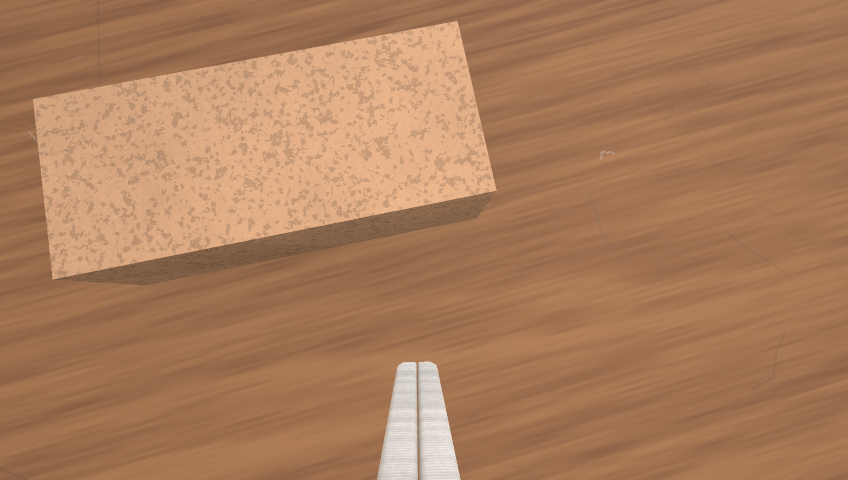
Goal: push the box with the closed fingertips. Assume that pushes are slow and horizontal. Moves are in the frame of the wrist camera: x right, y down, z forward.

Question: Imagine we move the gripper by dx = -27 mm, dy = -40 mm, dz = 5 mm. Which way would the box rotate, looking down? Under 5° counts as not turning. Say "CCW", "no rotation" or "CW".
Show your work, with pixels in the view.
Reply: The push goes from (417, 374) to (291, 185).
In the view, it goes mostly up.
The center of mass is at (285, 166). Projected to the push's height, it's at (276, 158).
The push's line passes through the center of mass.
Pushing up, through the center of mass, slides it with almost no turn.
Answer: no rotation

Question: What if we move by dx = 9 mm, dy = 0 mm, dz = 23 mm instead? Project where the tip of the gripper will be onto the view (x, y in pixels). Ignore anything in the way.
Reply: (452, 349)

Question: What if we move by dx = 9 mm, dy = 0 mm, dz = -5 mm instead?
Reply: (462, 381)

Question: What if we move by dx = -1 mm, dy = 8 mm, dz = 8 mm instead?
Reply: (411, 402)

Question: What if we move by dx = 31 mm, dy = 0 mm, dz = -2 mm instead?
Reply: (569, 376)

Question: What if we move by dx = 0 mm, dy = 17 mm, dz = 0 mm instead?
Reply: (417, 454)

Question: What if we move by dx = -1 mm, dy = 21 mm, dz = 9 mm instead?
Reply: (412, 458)

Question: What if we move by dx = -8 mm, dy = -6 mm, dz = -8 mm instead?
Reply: (372, 356)
